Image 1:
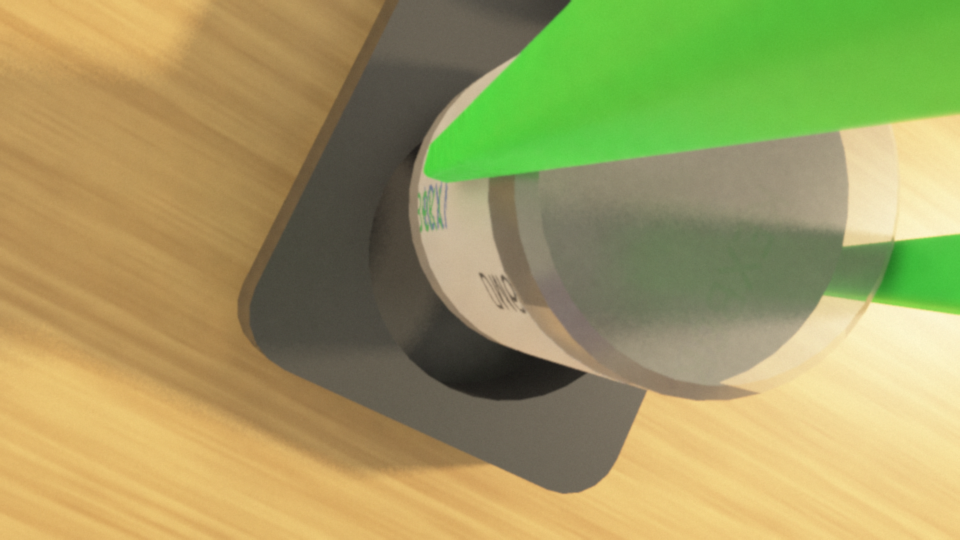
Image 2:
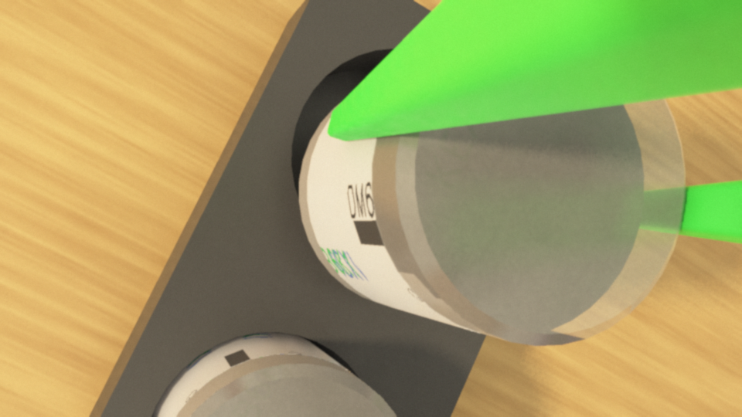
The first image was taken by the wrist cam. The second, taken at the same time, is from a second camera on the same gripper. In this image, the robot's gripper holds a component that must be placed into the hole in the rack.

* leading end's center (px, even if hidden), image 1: (547,208)
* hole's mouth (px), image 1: (511,256)
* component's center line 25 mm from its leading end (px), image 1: (606,201)
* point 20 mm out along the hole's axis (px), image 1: (553,254)
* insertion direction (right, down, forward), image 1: [-0.30, 0.00, 0.95]
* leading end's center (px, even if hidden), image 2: (406,193)
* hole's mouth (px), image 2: (401,160)
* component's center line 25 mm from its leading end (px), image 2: (455,188)
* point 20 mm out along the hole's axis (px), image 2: (433,154)
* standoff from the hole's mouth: 11 mm
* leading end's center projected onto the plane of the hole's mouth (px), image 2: (390,194)
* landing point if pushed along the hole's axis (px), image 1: (525,211)
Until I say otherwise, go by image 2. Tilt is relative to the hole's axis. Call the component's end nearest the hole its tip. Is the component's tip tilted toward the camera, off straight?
Yes.
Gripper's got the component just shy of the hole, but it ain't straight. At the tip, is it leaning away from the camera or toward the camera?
Toward
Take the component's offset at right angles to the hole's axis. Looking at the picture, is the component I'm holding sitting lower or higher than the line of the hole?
lower
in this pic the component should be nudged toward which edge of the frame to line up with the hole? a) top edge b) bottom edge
a
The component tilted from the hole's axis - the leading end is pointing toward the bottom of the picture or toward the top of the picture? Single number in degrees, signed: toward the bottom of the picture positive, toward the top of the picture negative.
1
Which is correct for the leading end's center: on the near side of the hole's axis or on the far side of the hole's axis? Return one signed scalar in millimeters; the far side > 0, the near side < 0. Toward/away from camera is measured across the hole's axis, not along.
-4
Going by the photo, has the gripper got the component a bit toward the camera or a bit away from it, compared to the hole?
A bit toward the camera, 4 mm.
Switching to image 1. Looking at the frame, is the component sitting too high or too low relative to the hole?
Too high
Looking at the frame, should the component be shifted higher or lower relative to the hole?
Lower
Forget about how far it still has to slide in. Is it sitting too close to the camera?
No
